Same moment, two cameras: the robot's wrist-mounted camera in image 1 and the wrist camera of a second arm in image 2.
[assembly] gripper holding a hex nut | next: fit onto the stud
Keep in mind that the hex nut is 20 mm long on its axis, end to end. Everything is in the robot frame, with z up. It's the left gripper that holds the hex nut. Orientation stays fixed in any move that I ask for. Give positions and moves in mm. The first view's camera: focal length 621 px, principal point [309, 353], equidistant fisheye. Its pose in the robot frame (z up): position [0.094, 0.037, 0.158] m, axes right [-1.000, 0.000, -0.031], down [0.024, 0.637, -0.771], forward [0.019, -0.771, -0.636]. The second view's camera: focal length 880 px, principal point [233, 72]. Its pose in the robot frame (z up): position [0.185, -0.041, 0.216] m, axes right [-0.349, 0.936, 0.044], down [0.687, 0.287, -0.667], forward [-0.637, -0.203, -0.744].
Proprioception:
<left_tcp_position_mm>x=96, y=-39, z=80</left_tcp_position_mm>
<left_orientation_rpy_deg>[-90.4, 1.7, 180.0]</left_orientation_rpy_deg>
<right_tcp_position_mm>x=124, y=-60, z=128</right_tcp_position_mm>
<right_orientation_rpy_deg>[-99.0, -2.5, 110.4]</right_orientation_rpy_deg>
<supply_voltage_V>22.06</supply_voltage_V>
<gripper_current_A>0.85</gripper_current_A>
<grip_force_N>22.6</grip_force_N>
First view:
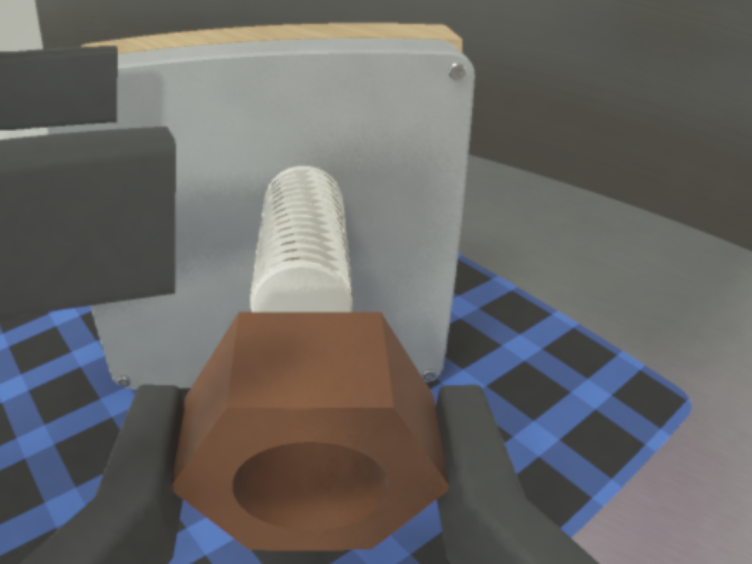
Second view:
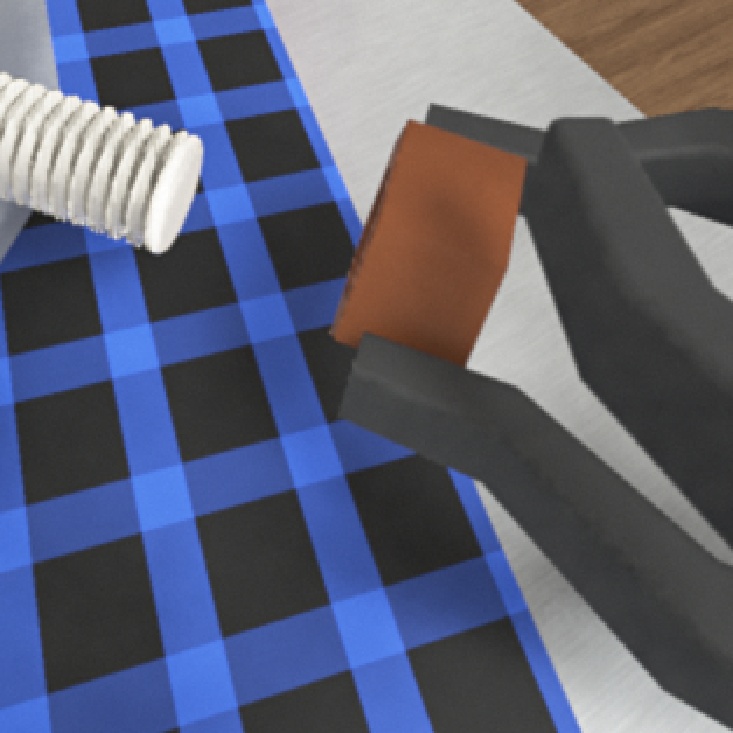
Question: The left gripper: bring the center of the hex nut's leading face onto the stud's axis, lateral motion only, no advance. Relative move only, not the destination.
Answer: x=2, y=0, z=-6
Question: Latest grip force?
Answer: 22.6 N
